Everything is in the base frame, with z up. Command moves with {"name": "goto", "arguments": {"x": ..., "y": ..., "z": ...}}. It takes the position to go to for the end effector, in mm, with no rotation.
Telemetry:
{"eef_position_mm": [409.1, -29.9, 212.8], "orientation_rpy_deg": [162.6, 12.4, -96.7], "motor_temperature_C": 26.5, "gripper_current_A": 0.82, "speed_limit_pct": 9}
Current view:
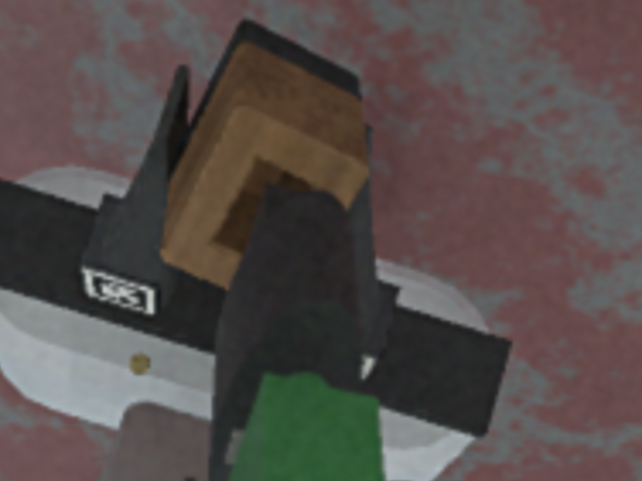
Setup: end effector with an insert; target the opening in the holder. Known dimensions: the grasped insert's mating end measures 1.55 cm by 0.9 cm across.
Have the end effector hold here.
{"name": "goto", "arguments": {"x": 409.1, "y": -29.9, "z": 212.8}}
